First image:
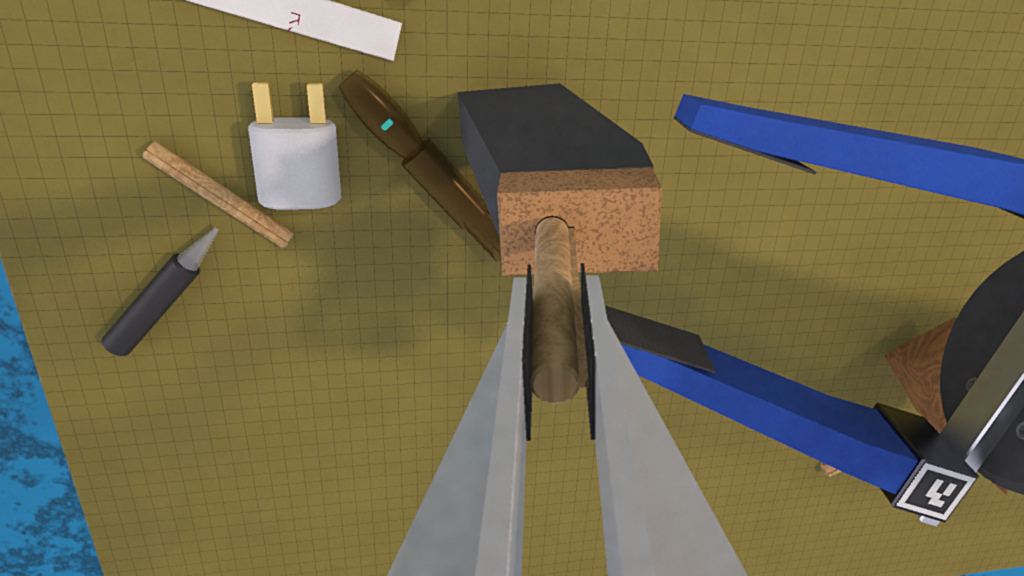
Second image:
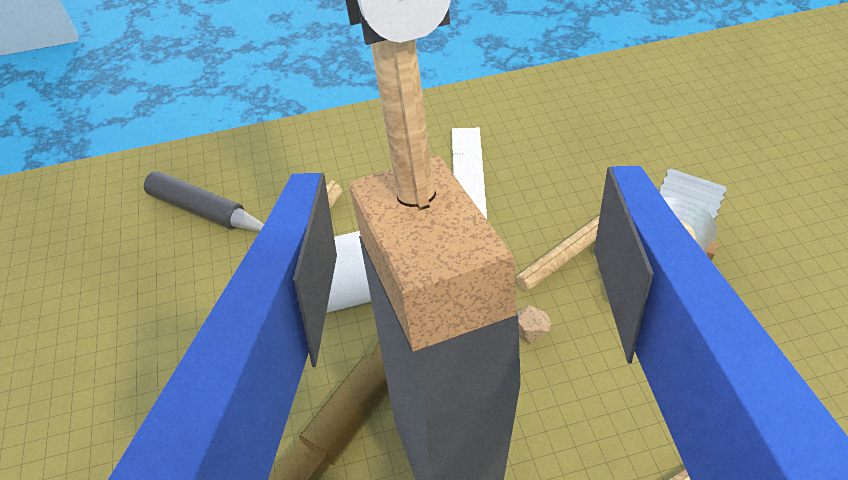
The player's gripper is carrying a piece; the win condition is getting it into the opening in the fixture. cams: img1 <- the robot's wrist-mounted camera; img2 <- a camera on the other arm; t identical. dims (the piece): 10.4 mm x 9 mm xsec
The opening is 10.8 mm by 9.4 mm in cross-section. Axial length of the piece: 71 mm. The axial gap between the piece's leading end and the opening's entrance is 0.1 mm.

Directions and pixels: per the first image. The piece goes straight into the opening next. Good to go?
Yes. It's lined up and straight, so slide it straight in.
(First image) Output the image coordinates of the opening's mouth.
[552, 231]
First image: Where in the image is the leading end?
[552, 231]
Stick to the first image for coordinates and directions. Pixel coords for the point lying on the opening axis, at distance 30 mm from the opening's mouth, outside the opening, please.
[553, 281]
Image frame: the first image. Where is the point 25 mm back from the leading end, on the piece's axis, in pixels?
[552, 272]
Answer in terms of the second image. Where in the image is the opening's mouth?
[416, 195]
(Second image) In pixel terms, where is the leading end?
[416, 194]
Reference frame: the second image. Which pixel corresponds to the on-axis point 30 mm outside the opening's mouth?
[398, 79]
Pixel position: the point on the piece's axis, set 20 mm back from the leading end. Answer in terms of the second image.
[404, 120]
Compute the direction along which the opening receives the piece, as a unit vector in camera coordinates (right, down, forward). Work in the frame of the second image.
[0.12, 0.76, 0.64]
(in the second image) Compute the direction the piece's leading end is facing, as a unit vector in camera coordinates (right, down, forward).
[0.12, 0.76, 0.64]
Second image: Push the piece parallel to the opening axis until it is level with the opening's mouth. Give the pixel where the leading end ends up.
[416, 195]
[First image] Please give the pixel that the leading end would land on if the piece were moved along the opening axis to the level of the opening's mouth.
[552, 231]
